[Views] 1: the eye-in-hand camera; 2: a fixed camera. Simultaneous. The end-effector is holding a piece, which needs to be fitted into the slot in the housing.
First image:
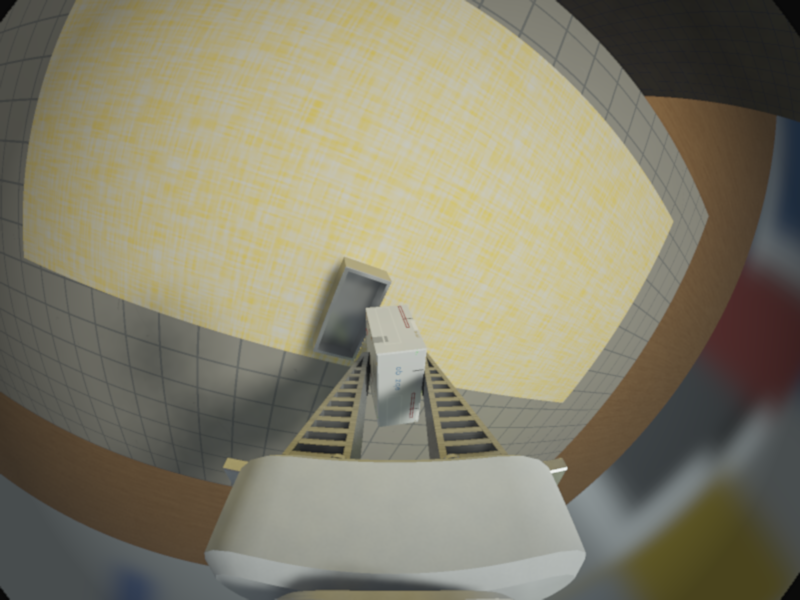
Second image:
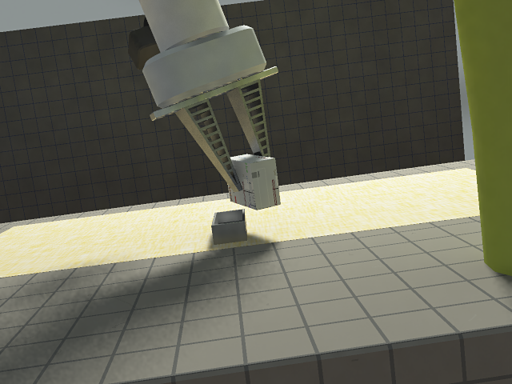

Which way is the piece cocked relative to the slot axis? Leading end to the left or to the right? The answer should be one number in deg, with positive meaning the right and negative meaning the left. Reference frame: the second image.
0

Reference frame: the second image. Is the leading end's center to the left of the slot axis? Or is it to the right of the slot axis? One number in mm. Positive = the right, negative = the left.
25

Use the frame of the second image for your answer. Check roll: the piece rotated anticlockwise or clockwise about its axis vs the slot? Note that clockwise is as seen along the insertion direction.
Anticlockwise

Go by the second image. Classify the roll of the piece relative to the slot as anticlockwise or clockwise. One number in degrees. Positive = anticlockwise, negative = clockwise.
24

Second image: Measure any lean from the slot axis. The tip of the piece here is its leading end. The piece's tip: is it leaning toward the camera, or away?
away

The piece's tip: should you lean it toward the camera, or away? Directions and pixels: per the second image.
toward

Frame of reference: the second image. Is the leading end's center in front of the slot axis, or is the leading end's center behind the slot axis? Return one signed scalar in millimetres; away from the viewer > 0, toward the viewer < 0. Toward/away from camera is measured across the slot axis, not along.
-6

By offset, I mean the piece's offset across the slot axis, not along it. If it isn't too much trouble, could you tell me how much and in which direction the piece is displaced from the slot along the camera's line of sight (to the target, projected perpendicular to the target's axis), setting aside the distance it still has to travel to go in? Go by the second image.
6 mm toward the camera

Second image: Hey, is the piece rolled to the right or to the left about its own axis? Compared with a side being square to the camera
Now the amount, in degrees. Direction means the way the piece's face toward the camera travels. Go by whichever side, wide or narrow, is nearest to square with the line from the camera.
24° right

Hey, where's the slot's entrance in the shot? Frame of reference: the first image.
(350, 318)

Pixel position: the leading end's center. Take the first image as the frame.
(386, 344)

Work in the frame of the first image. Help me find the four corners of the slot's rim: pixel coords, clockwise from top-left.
(348, 271), (387, 284), (352, 358), (317, 349)

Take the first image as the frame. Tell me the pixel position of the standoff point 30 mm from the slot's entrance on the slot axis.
(355, 347)

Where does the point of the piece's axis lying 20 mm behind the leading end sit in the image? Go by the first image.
(392, 365)

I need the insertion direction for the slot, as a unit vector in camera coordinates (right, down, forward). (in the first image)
[-0.22, -0.47, 0.85]

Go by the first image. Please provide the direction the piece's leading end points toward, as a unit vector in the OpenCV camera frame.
[-0.20, -0.51, 0.84]

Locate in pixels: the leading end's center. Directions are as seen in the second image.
(254, 203)

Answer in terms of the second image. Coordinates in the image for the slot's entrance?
(228, 216)

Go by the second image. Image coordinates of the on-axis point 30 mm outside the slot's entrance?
(224, 184)

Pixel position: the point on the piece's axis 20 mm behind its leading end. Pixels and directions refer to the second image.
(251, 181)

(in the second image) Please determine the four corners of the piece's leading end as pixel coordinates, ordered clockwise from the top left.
(230, 201), (252, 196), (280, 204), (256, 210)

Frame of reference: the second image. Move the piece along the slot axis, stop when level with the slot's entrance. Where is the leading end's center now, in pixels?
(255, 214)

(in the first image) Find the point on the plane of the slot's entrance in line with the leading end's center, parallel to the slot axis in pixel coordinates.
(383, 335)

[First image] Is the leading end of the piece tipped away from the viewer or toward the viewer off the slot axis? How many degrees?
2° toward
